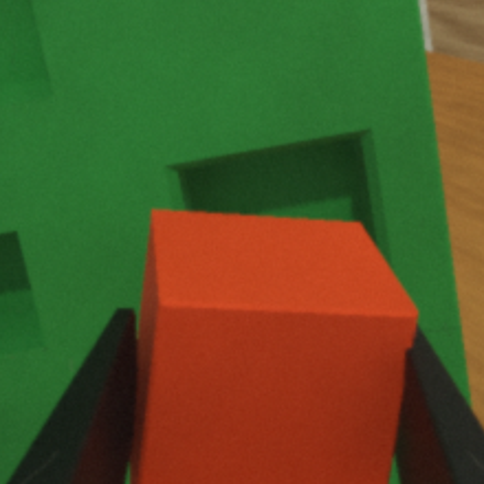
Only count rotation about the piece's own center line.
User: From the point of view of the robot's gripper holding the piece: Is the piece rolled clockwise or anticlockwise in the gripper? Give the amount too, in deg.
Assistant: 8° clockwise
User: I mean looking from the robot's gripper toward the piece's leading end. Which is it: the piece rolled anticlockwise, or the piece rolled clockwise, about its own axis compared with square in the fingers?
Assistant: clockwise
